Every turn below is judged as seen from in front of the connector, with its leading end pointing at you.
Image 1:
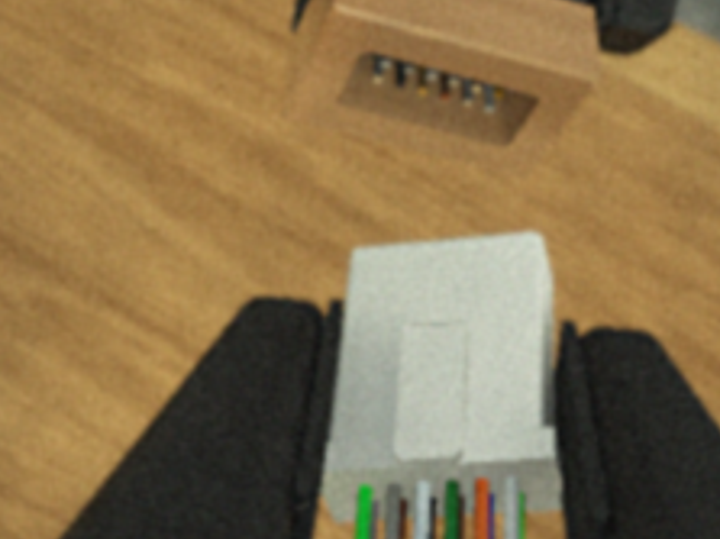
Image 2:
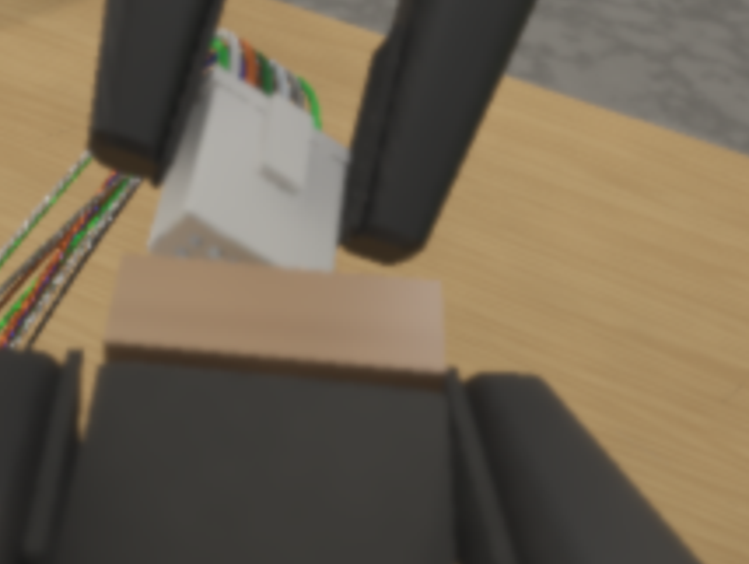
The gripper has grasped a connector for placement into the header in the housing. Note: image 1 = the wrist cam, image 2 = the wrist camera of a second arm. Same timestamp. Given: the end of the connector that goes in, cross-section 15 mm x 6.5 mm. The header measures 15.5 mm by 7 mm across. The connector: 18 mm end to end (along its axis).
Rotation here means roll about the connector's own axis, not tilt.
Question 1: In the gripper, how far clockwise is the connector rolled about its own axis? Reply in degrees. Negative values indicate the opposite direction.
17
